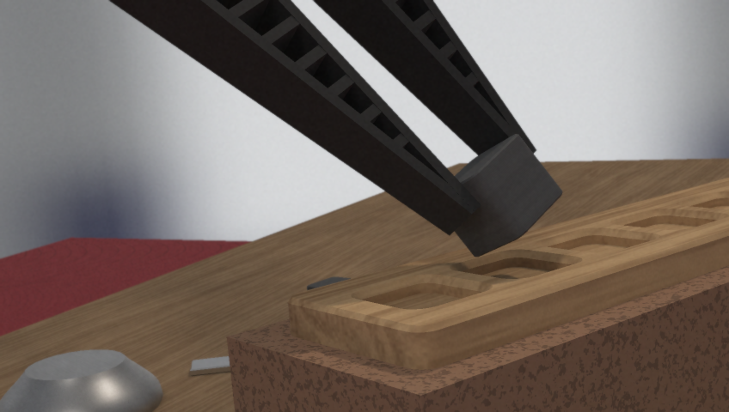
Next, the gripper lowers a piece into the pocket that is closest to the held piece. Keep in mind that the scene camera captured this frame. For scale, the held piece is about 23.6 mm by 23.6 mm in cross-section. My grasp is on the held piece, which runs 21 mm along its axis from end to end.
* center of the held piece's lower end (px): (519, 225)
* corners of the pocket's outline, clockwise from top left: (450, 267), (513, 249), (582, 259), (517, 278)
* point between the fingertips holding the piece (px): (493, 192)
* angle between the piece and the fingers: 11°
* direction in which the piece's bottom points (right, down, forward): [0.62, 0.78, 0.09]
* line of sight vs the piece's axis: 80°
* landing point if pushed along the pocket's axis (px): (521, 263)

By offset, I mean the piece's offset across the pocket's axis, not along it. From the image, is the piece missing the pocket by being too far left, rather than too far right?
No

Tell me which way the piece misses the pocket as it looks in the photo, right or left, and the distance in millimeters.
Right, 2 millimeters

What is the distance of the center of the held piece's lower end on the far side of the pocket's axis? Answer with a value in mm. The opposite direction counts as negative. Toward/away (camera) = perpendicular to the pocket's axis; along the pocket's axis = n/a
-1

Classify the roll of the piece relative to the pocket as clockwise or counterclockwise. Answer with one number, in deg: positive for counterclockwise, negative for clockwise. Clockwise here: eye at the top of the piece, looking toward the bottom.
0

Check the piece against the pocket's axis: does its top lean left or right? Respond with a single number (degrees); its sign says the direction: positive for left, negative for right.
33

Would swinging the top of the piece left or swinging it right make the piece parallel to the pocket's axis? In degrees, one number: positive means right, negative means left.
33
